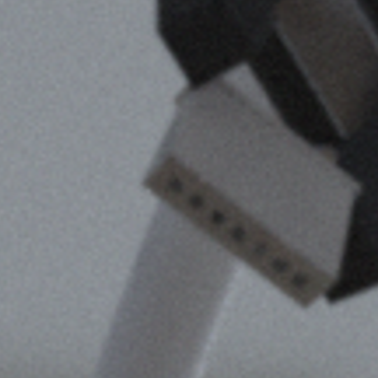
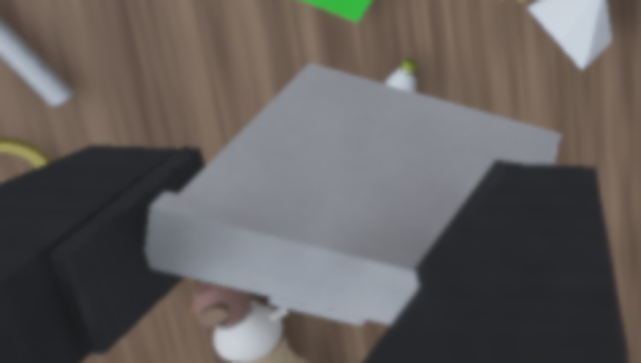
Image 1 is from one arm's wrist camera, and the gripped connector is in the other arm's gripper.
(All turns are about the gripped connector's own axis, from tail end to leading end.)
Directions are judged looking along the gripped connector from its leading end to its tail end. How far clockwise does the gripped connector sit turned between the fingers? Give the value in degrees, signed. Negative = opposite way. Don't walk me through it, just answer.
-19.1

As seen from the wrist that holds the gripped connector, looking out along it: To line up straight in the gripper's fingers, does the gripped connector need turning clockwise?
No

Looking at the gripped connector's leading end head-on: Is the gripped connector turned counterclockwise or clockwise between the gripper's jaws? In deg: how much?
Counterclockwise, 19.1°
